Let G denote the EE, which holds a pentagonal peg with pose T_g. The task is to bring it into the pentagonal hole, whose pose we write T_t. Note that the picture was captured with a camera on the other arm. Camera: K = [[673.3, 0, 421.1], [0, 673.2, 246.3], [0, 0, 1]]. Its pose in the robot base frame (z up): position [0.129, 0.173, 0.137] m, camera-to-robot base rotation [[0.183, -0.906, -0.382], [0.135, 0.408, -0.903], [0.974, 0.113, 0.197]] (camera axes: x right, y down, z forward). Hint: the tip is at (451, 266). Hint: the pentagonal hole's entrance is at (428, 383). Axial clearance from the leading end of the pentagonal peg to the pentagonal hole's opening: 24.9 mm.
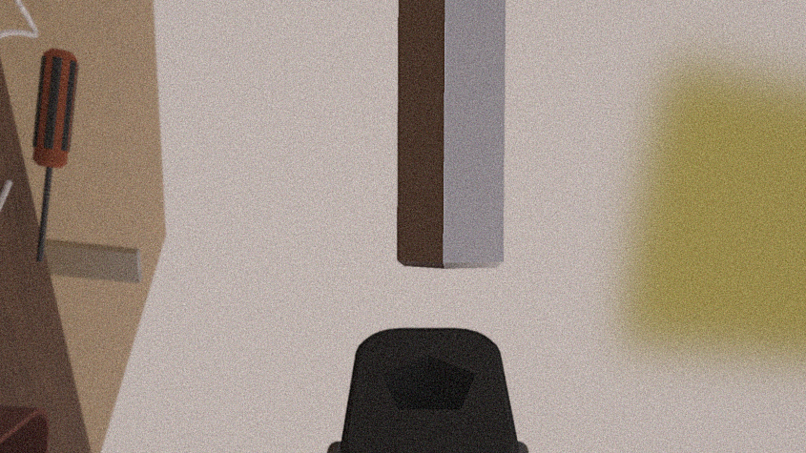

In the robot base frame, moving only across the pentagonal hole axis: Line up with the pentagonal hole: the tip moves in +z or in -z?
-z
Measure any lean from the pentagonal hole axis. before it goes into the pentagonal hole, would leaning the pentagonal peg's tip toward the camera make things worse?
yes
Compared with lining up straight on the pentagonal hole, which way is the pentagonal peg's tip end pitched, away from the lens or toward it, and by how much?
Toward the lens, 23°
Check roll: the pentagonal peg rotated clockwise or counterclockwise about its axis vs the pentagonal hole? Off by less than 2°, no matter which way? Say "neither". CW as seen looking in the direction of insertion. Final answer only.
Counterclockwise
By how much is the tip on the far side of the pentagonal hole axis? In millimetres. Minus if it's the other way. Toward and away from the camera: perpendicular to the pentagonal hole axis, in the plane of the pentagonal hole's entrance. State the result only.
-2.5
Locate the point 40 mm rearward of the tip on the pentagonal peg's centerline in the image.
(453, 17)
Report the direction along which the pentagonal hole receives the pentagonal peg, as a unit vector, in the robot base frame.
[-0.98, 0.00, 0.18]
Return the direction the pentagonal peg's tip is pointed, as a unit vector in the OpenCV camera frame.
[-0.01, 1.00, 0.03]
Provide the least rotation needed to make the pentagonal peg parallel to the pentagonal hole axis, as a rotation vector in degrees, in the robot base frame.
[4, 3, 22]
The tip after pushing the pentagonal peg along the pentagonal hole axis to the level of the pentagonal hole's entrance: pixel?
(449, 392)
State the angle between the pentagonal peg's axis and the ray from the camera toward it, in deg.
87°
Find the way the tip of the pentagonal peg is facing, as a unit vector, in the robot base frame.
[-0.92, 0.38, 0.11]
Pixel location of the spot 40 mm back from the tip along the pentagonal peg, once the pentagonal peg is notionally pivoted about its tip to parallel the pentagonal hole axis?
(457, 4)
